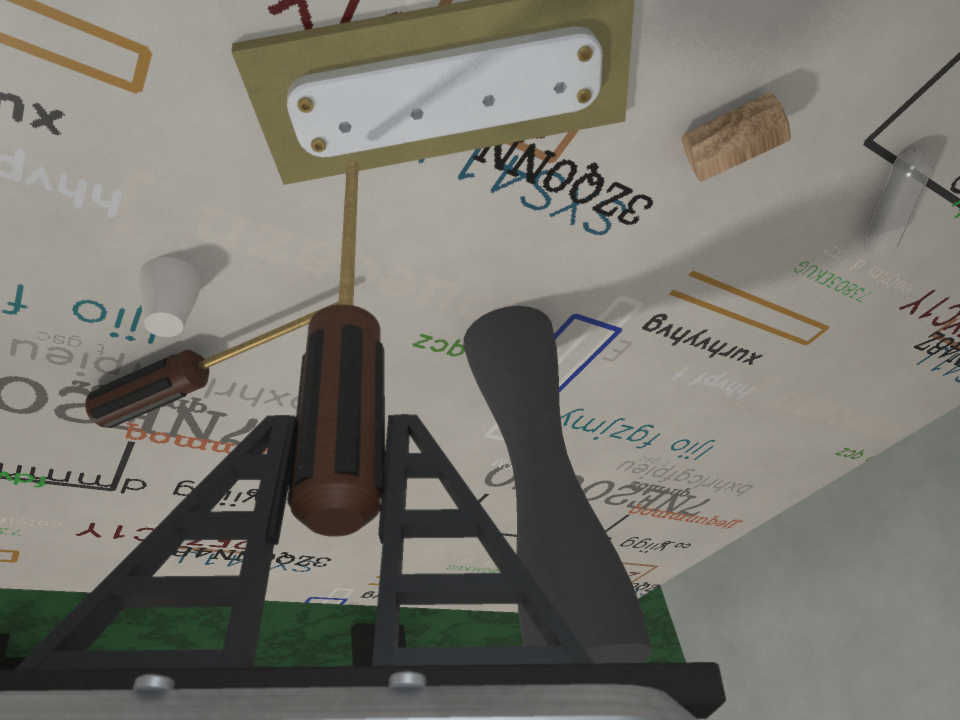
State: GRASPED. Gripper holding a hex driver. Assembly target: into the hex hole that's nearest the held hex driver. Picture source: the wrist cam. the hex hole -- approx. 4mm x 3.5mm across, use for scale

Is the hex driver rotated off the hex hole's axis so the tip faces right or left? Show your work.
Tip at (352, 164)
50 mm back along its center line: (347, 275)
If it were straight, that would be at (363, 284)
The difference has a component of 15.5 px left
At about 4.13 px/mm, that's 15.5 / 4.13 = 3.8 mm
Its back end leans asin(3.8 / 50) = 4° that way, so its tip points right
Answer: Right

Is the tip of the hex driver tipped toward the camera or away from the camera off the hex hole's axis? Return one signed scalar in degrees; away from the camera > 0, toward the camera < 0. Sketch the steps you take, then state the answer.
Tip at (352, 164)
50 mm back along its center line: (347, 275)
If it were straight, that would be at (363, 284)
The difference has a component of 9.2 px toward the camera
At about 2.96 px/mm, that's 9.2 / 2.96 = 3.1 mm
Its back end leans asin(3.1 / 50) = 4° that way, so its tip points away from the camera
Answer: 4

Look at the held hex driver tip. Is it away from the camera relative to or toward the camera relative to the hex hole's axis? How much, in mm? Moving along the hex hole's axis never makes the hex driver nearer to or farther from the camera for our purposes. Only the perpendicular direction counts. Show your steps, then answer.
Tip at (352, 164), hex hole at (345, 127)
Gap along the axis ≈ 8.2 mm
Pushed straight in, it lands at (351, 148)
Its miss has a component of 20.9 px away from the camera
Scale that way ≈ 2.99 px/mm
Offset = 20.9 / 2.99 = 7.0 mm
Answer: Away, 7.0 mm

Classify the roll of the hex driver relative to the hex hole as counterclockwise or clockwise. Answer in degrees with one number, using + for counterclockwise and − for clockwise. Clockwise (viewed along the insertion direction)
-6
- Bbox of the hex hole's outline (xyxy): [338, 121, 351, 133]
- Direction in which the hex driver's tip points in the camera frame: [-0.10, -0.73, 0.68]
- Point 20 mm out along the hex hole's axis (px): (348, 168)
